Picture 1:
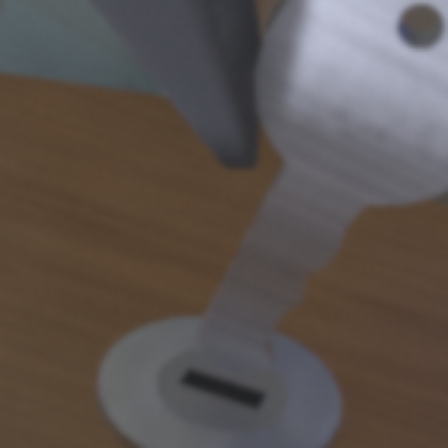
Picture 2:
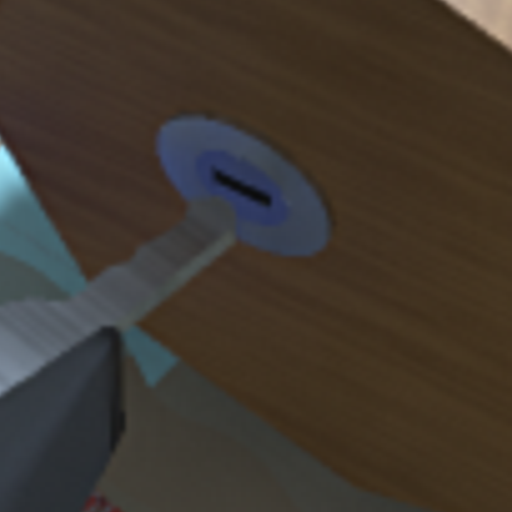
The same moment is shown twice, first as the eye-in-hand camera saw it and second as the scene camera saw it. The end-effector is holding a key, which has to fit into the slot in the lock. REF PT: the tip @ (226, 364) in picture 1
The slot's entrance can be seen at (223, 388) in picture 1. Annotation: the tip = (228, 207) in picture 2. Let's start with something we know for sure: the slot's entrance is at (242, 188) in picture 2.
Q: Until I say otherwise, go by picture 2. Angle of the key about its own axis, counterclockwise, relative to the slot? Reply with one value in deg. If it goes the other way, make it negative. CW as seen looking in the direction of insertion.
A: +13

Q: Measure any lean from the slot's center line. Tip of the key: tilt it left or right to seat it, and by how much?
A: Left by 15°

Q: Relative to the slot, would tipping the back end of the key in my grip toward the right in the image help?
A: Yes

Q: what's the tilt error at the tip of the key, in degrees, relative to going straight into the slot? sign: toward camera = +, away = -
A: +6°

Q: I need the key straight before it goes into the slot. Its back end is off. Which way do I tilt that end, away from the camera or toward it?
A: Toward the camera.
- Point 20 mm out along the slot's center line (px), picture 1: (247, 237)
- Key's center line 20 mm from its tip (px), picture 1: (302, 229)
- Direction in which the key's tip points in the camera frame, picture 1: [-0.47, 0.62, 0.63]
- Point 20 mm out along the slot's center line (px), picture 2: (165, 296)
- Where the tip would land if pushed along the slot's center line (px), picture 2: (242, 187)
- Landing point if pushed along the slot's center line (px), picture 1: (222, 389)

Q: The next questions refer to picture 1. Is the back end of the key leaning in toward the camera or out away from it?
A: toward
